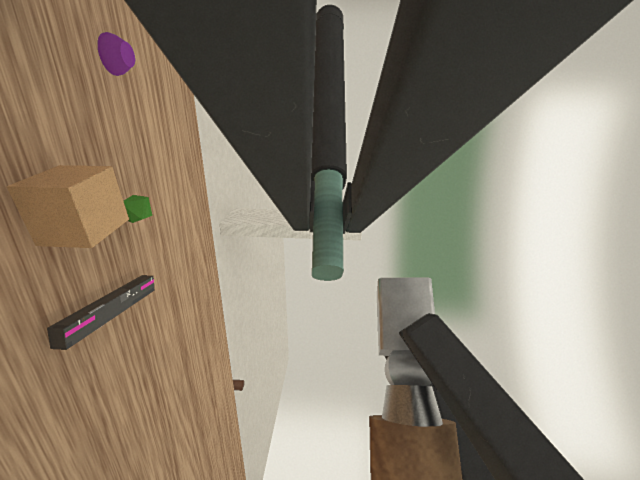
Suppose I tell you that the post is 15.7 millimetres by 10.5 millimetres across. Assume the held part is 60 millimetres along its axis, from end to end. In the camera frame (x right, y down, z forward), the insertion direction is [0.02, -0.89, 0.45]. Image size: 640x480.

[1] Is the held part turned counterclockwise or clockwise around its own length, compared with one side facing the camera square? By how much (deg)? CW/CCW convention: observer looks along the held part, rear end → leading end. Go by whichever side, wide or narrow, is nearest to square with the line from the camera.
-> 6° clockwise
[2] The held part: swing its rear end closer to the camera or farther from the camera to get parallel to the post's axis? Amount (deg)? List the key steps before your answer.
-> Leading end at [401, 286]
50 mm back along its center line: [412, 449]
If it were straight, that would be at [417, 450]
The difference has a component of 0.9 px farther from the camera
At about 0.61 px/mm, that's 0.9 / 0.61 = 1.5 mm
Its rear end leans asin(1.5 / 50) = 2° that way, so its leading end points closer to the camera
=> 2° closer
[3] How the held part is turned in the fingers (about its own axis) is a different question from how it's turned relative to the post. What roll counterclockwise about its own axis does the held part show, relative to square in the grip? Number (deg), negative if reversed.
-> 10
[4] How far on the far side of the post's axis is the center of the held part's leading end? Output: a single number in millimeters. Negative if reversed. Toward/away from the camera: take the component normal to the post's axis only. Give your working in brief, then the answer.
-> Leading end at [401, 286], post at [327, 273]
Gap along the axis ≈ 0.7 mm
Pushed straight on, it lands at [401, 284]
Its miss has a component of 13.3 px farther from the camera
Scale that way ≈ 0.92 px/mm
Offset = 13.3 / 0.92 = 14.5 mm
=> 14.5
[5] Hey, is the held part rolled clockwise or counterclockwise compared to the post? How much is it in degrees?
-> 10° counterclockwise
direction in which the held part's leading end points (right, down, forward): [0.04, -0.91, 0.42]
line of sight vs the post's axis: 70°
